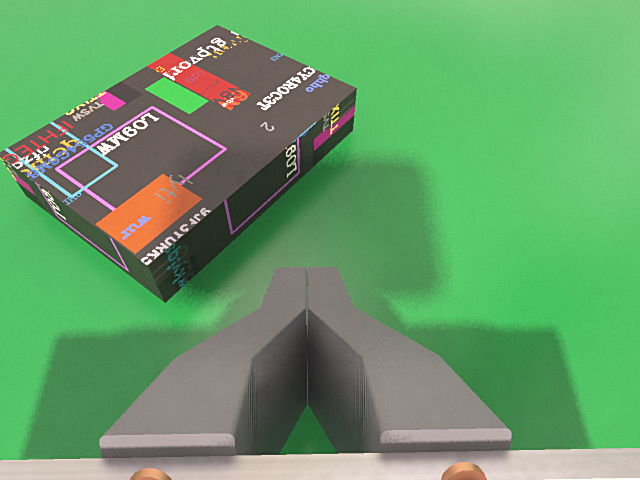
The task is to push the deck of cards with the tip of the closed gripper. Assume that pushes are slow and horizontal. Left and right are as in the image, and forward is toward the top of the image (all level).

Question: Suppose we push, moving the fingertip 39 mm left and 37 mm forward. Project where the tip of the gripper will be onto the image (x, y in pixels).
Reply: (180, 200)

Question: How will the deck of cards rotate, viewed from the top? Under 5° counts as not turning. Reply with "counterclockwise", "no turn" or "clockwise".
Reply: clockwise
